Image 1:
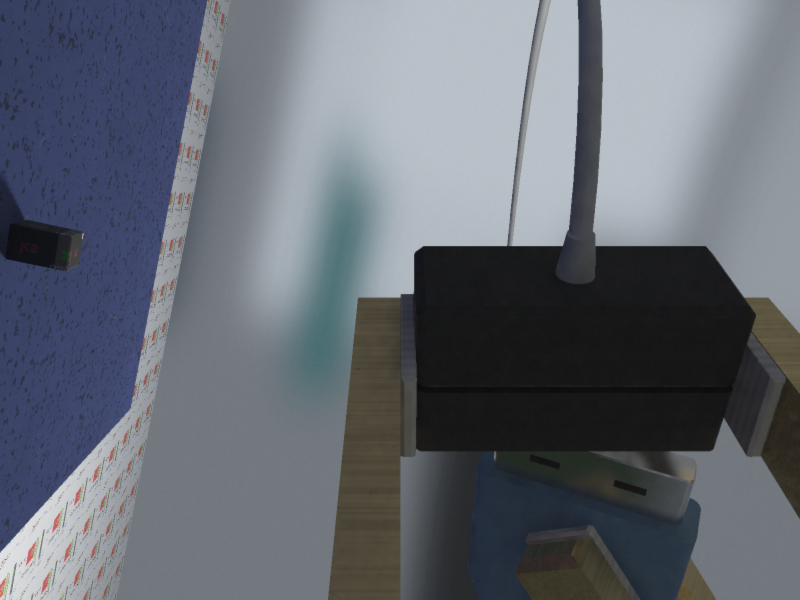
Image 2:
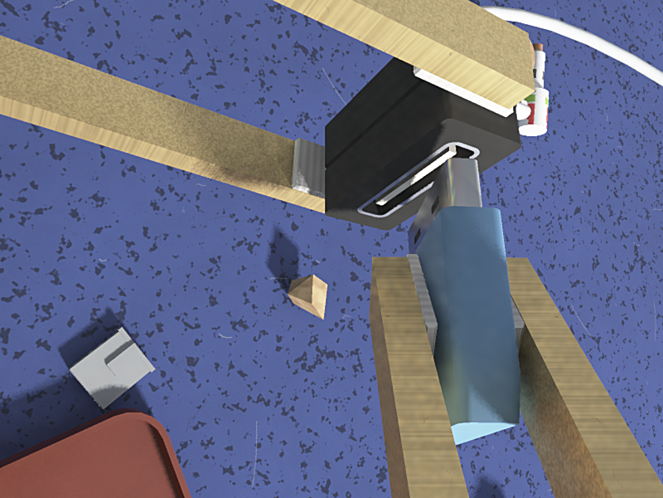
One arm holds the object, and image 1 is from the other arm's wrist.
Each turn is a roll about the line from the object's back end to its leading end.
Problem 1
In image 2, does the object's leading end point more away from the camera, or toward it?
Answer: away

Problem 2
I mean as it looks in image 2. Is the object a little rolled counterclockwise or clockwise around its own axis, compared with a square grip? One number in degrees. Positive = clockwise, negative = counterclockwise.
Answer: 4

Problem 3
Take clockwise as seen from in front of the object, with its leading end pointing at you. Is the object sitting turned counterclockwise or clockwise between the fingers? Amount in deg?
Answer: 4 deg counterclockwise

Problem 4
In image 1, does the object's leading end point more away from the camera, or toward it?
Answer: toward
